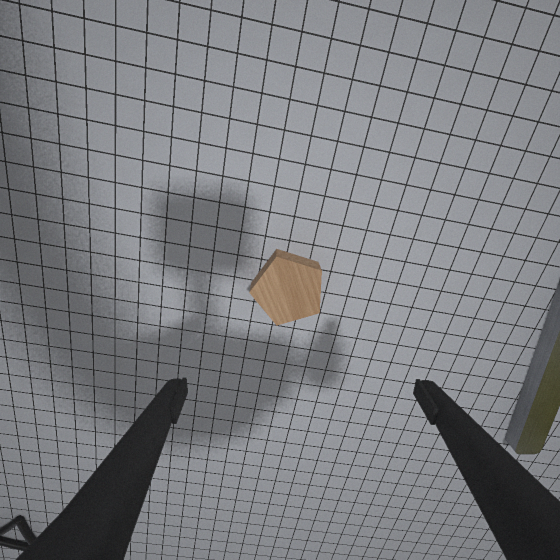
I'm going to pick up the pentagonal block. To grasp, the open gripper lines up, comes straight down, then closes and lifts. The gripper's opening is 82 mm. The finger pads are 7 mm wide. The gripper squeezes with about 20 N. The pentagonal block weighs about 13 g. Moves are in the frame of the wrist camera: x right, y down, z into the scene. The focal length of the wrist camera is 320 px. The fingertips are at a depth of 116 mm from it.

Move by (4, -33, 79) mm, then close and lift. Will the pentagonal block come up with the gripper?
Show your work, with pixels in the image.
Open fingertips: (232, 287) and (366, 289)
Their height above the table: 13 mm
Way in: clear.
The fingers overlap it by 4 mm from their tips.
Width at the pads: 42 mm
Once gripped, the pads press on it head-on.
Weight: about 13 g
Center of mass: (288, 287), 3 mm horizontally from the middle of where it's gripped
The pads can hold that.
Answer: Yes.
